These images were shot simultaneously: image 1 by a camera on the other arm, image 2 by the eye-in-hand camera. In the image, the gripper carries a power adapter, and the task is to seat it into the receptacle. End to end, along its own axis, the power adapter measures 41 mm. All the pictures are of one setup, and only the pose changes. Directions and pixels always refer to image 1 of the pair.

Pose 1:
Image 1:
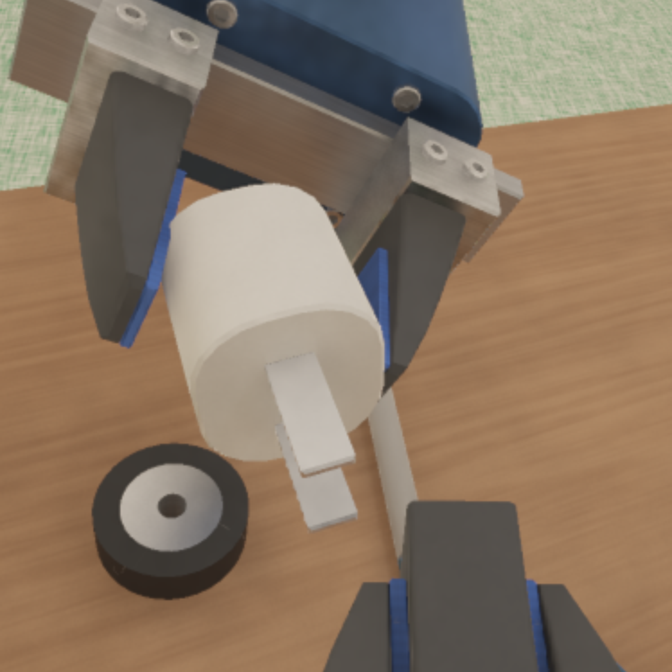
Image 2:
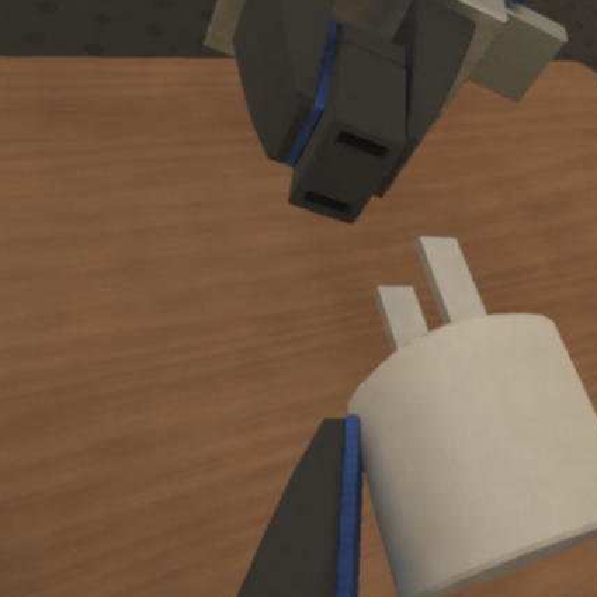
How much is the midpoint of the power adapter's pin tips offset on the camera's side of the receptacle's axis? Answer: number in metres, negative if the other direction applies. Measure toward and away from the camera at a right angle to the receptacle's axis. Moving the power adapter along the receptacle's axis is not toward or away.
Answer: -0.0038

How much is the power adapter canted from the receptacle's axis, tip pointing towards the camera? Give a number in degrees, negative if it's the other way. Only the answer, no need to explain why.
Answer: -1

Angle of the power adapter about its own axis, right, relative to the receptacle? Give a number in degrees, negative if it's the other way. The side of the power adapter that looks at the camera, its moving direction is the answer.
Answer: -2

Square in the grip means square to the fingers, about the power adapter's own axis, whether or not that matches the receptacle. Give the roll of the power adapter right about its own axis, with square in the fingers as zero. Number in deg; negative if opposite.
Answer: -30
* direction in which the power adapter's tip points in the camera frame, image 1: [0.32, 0.71, -0.62]
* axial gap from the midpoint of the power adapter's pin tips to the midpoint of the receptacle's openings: 0.0080 m

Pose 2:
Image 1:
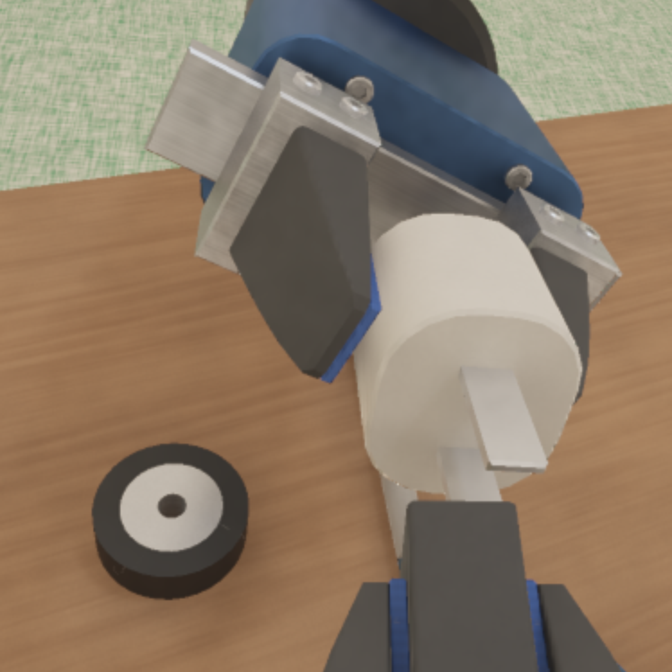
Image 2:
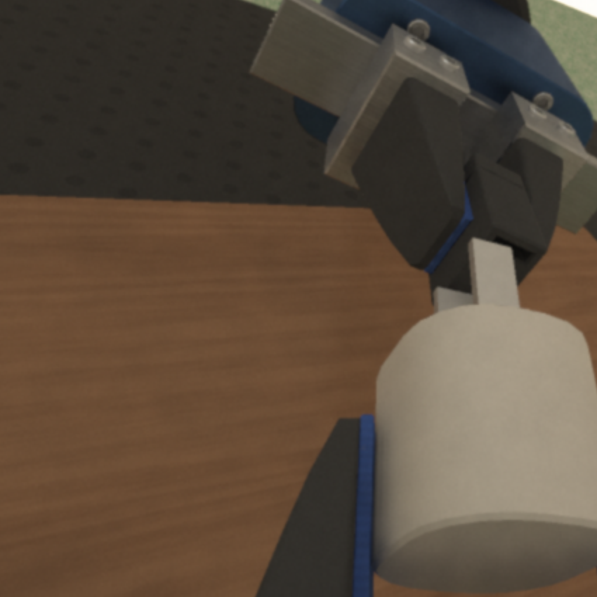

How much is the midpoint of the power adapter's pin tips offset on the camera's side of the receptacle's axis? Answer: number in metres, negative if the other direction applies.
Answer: 0.0011

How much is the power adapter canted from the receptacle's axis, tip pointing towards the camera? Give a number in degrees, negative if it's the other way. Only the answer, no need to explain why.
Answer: 12

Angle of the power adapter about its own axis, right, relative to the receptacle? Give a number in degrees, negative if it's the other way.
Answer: 9

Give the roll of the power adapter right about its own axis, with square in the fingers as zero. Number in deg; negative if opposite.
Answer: -21
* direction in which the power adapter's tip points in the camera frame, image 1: [0.08, 0.58, -0.81]
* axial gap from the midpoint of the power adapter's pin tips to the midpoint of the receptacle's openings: 0.0027 m

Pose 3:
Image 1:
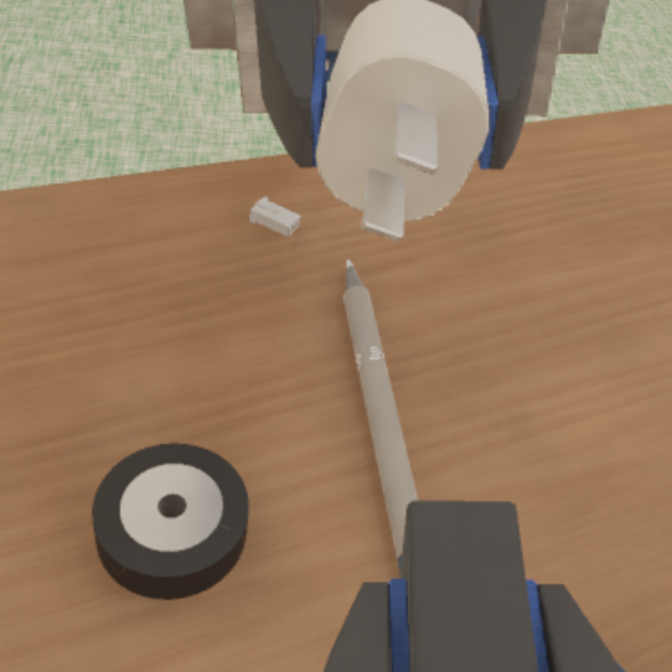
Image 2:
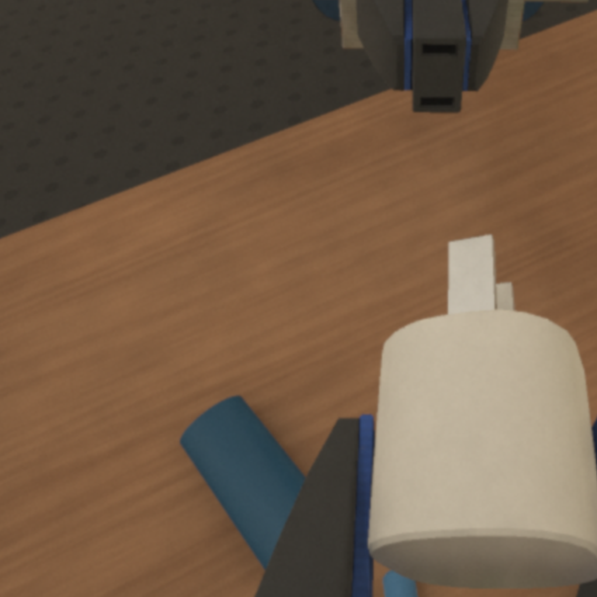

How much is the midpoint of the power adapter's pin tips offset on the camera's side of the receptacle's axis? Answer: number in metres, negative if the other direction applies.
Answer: 0.0028

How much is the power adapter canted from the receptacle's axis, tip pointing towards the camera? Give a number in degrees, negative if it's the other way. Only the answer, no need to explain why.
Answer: 7

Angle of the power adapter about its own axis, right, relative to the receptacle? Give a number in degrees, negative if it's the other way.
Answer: 20

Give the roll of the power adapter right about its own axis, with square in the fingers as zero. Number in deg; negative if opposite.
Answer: 20
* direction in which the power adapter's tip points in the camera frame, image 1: [-0.06, 0.67, -0.74]
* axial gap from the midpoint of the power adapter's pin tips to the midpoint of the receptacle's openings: 0.0542 m

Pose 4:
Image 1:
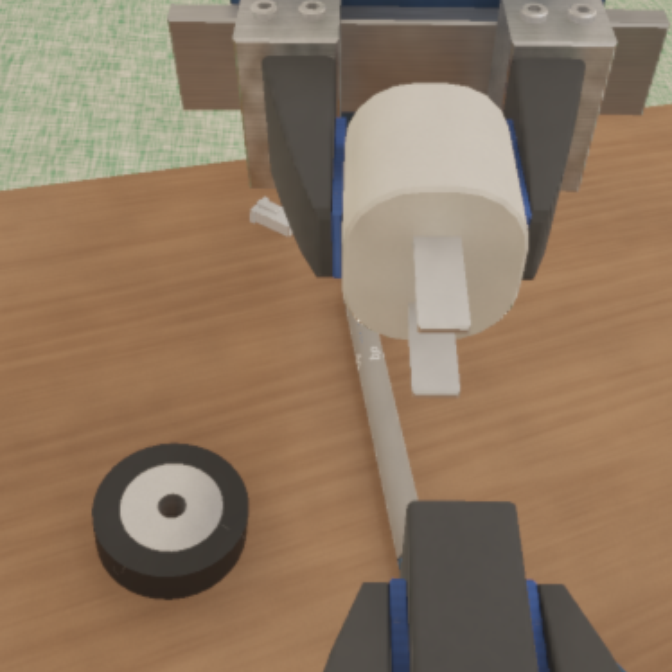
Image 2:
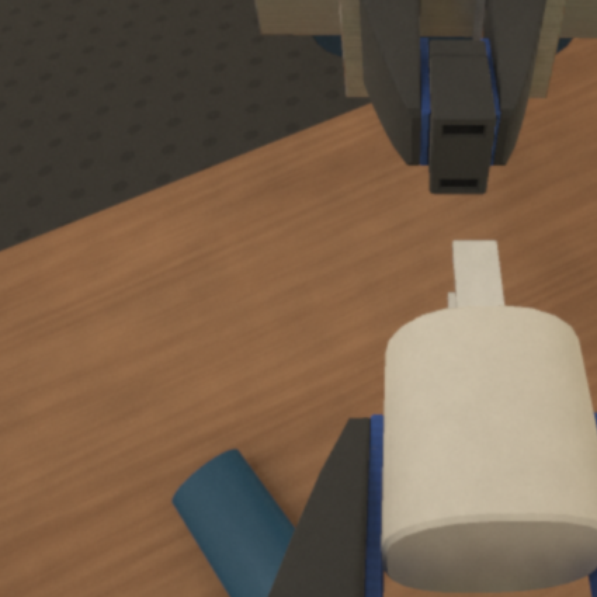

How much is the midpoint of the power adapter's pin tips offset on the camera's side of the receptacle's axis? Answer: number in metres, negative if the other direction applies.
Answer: 0.0000

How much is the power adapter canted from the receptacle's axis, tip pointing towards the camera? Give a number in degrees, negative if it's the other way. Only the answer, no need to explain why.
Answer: 0

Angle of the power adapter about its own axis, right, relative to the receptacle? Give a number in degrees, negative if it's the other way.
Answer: 0

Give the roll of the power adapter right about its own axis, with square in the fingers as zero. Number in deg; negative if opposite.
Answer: 0
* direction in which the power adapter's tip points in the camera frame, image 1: [-0.01, 0.75, -0.66]
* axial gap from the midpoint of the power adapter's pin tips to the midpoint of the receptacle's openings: 0.0247 m

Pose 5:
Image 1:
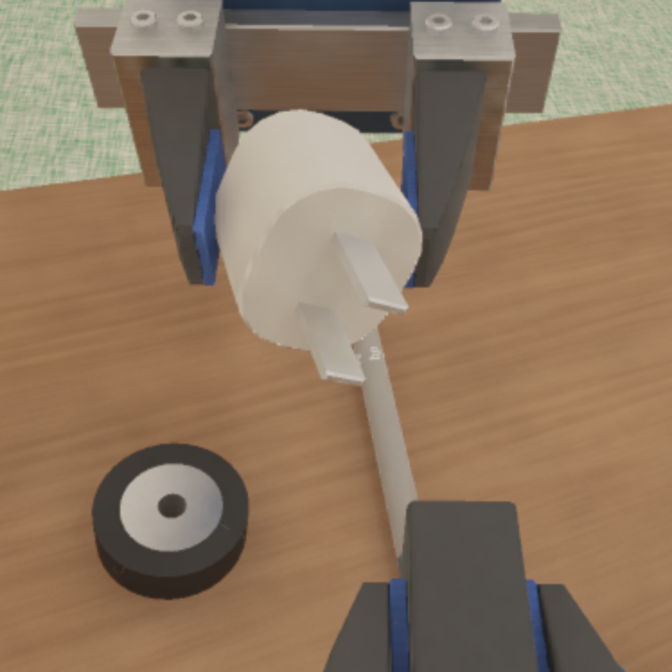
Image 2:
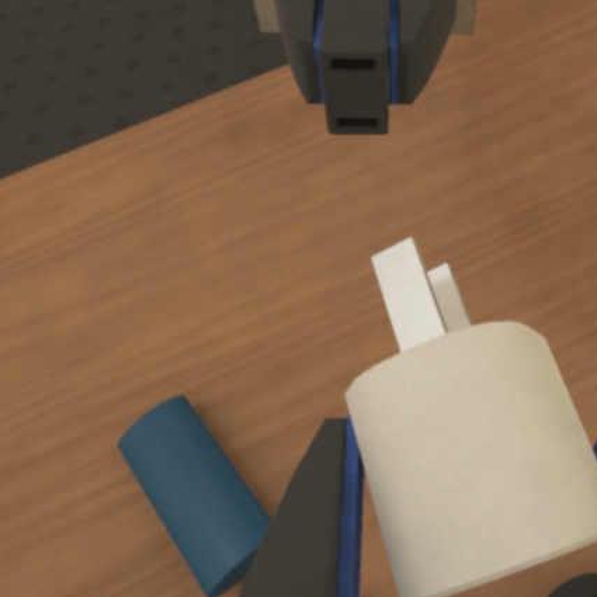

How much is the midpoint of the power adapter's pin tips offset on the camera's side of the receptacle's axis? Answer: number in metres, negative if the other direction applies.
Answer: -0.0027

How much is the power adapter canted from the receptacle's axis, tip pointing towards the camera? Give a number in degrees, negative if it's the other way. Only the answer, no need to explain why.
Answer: 7

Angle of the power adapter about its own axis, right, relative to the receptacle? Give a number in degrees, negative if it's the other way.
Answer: 28

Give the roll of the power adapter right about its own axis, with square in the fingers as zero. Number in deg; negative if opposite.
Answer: 27
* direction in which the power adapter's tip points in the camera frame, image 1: [0.29, 0.62, -0.73]
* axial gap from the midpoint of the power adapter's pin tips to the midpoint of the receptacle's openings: 0.0309 m
